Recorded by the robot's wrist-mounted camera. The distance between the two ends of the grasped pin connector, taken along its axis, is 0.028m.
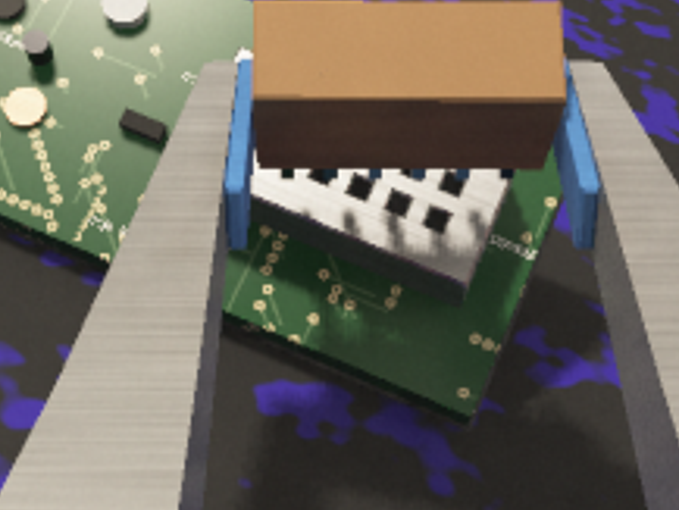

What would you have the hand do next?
Turn the grasped pin connector 23.6° clockwise, as seen from its tail end. Move the grasped pin connector 5.5 mm left and 2.1 mm away from the camera. Then push it straight in.
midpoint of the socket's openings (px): (349, 162)
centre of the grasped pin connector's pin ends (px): (396, 153)
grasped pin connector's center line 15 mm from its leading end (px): (402, 102)
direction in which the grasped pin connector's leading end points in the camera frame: [-0.01, 0.40, 0.92]
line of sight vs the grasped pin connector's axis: 22.0°
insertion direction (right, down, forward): [-0.01, 0.39, 0.92]
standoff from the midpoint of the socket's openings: 9.5 mm
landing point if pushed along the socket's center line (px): (393, 181)
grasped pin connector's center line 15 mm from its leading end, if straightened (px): (401, 104)
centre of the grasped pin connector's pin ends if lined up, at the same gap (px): (350, 133)
